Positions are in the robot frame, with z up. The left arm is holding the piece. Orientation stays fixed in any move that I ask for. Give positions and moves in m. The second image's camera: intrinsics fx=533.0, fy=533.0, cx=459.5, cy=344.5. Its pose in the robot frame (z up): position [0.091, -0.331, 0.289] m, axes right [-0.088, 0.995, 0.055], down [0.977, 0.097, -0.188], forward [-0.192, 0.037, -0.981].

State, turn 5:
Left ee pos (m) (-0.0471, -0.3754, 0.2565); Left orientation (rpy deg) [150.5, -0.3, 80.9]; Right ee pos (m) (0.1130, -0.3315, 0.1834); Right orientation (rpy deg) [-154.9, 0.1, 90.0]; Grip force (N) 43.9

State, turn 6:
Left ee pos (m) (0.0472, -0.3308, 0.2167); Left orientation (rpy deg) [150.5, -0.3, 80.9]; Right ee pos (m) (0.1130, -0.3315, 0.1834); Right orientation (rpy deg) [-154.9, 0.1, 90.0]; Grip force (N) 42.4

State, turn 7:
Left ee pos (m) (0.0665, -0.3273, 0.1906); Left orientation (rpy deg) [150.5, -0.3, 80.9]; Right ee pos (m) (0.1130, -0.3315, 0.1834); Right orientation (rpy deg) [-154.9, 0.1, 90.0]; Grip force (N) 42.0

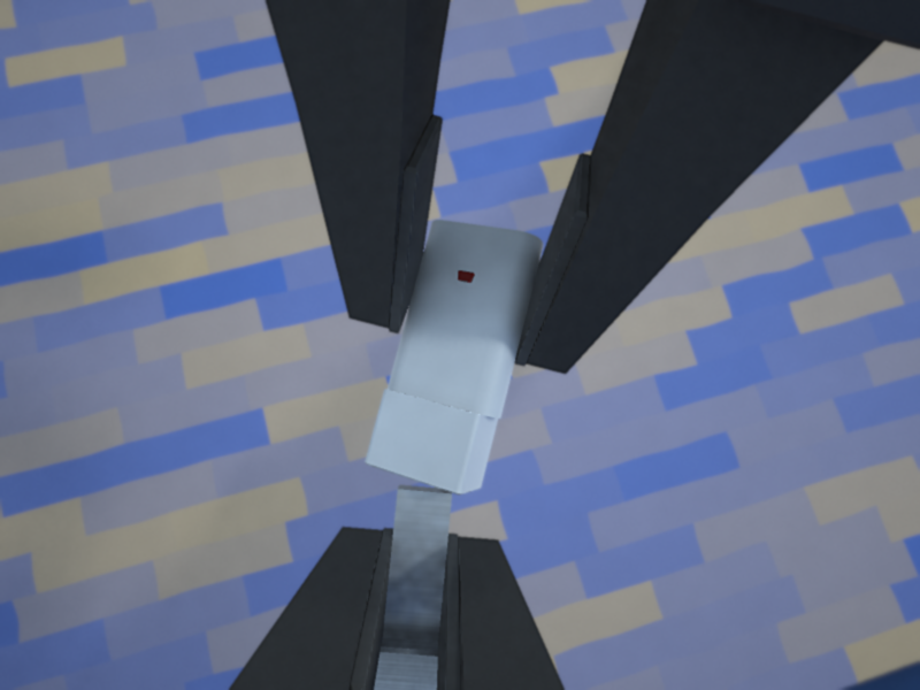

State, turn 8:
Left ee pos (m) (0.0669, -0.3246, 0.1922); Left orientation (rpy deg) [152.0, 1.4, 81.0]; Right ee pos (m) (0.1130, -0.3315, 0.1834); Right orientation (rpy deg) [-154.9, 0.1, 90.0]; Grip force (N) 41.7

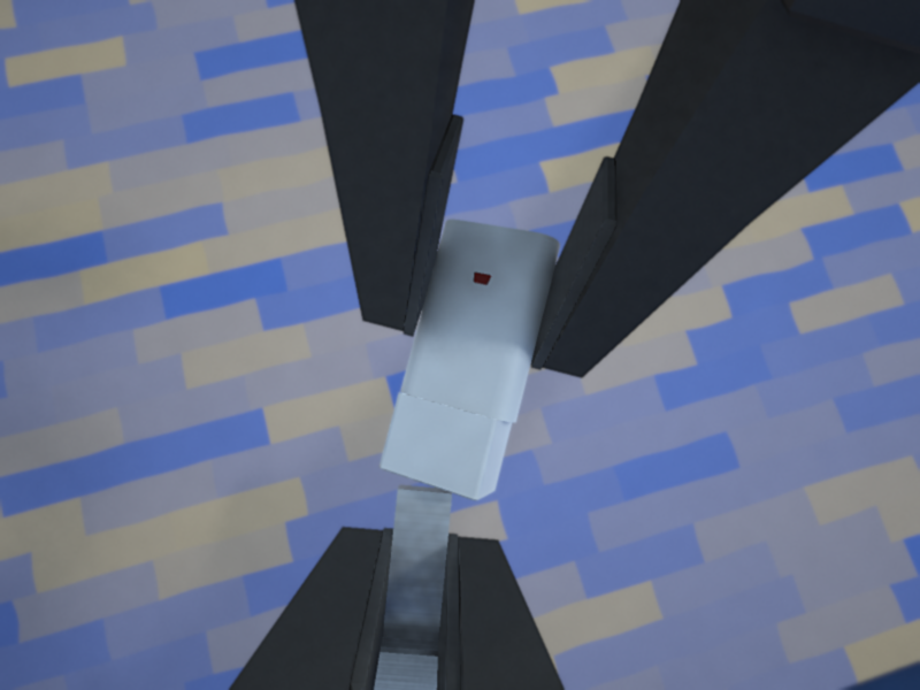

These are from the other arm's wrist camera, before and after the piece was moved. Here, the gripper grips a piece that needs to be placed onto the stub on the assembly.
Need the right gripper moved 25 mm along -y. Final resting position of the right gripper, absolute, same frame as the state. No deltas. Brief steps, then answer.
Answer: Now at (0.1130, -0.3315, 0.1834)
Move by (0.0000, -0.0250, 0.0000)
x: 0.1130 + 0.0000 = 0.1130
y: -0.3315 - 0.0250 = -0.3565
z: 0.1834 + 0.0000 = 0.1834
So: (0.1130, -0.3565, 0.1834)

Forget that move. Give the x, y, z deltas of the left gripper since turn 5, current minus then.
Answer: (0.1140, 0.0508, -0.0643)
